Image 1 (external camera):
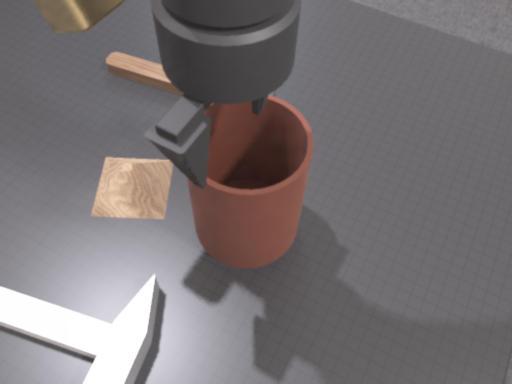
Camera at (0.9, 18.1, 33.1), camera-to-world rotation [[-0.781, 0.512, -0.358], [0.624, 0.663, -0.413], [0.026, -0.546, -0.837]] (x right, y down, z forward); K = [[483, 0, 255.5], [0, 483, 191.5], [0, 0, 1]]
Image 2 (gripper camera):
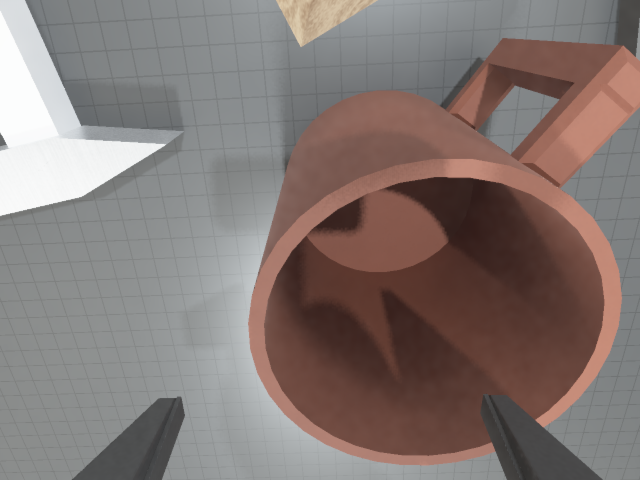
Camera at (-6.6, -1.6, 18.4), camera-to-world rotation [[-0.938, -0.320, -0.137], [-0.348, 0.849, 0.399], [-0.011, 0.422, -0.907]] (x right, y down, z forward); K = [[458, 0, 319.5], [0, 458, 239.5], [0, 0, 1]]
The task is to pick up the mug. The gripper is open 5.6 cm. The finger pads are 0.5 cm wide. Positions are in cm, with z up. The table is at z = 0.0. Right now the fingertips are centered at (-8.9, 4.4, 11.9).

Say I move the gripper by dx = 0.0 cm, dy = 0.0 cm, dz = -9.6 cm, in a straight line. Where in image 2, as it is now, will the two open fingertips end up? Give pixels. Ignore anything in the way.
(254, 216) and (403, 213)

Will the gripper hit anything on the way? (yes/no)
yes

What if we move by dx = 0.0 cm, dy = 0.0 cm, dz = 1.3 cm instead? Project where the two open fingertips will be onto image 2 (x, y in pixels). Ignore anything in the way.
(160, 466) and (506, 463)
